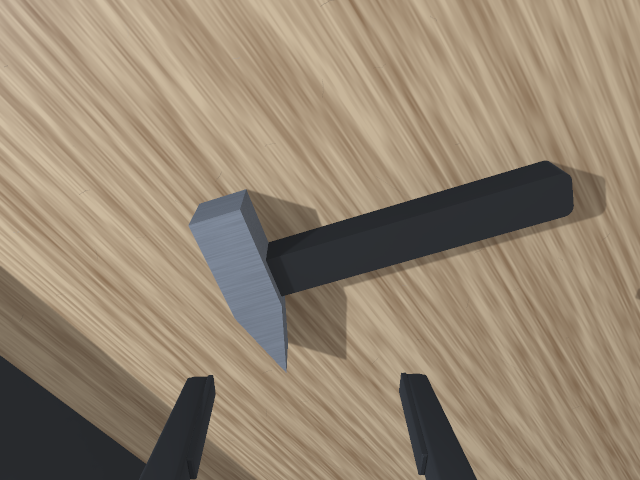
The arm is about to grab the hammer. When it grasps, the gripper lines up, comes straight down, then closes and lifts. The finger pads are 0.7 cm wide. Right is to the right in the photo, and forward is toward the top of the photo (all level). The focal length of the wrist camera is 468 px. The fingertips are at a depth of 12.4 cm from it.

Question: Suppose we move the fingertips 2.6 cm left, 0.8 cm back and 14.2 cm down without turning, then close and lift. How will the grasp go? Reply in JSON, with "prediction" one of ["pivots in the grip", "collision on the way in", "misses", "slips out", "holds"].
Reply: {"prediction": "collision on the way in"}

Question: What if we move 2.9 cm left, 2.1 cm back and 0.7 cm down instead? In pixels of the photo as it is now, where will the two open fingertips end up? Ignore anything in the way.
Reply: (126, 422) and (292, 419)

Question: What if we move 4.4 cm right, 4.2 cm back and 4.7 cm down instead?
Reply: (358, 374) and (480, 372)

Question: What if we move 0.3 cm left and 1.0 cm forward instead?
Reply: (197, 354) and (390, 352)

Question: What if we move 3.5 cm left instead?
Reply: (79, 386) and (266, 384)

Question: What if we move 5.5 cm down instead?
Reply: (240, 274) and (373, 273)
